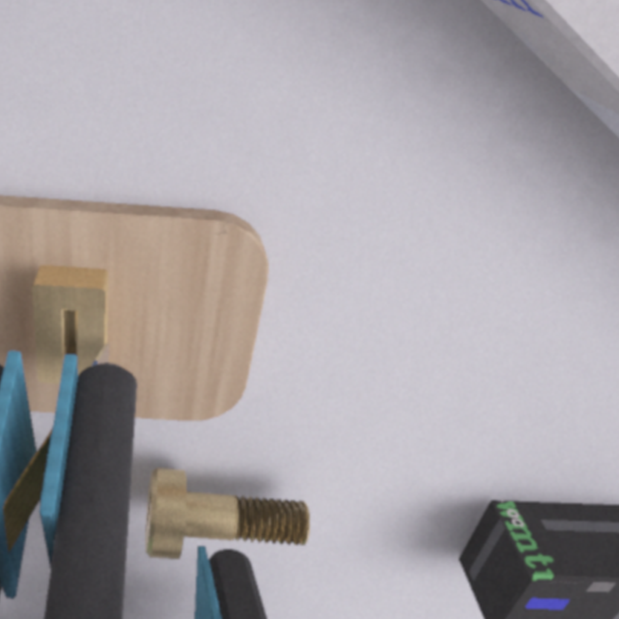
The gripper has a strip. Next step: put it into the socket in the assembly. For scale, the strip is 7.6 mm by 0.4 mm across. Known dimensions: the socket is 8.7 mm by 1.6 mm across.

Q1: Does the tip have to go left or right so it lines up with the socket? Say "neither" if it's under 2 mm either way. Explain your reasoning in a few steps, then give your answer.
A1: Tip at [107, 364], socket at [69, 338]
Gap along the axis ≈ 0.7 mm
Pushed straight in, it lands at [107, 361]
Its miss has a component of 41.0 px right
Scale that way ≈ 7.3 px/mm
Offset = 41.0 / 7.3 = 5.6 mm
Answer: Left
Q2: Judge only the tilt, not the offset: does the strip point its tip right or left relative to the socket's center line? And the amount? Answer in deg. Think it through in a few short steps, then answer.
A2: Tip at [107, 364]
20 mm back along its center line: [43, 468]
If it were straight, that would be at [93, 475]
The difference has a component of 50.2 px left
At about 8.85 px/mm, that's 50.2 / 8.85 = 5.7 mm
Its tail end leans asin(5.7 / 20) = 17° that way, so its tip points right
Answer: Right, 17°
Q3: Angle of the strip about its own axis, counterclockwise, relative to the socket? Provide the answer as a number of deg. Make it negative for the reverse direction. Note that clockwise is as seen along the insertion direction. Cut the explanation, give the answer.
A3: 0
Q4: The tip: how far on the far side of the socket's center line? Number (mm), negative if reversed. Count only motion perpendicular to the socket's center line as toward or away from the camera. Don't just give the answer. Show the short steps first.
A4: Tip at [107, 364], socket at [69, 338]
Gap along the axis ≈ 0.7 mm
Pushed straight in, it lands at [107, 361]
Its miss has a component of 16.7 px away from the camera
Scale that way ≈ 5.72 px/mm
Offset = 16.7 / 5.72 = 2.9 mm
Answer: 2.9
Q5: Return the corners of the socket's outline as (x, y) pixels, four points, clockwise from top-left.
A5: [63, 311], [75, 312], [76, 363], [64, 363]
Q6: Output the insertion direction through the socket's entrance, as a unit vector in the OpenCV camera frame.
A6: [0.02, -0.60, 0.80]
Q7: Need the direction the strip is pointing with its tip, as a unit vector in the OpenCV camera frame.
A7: [0.31, -0.57, 0.76]
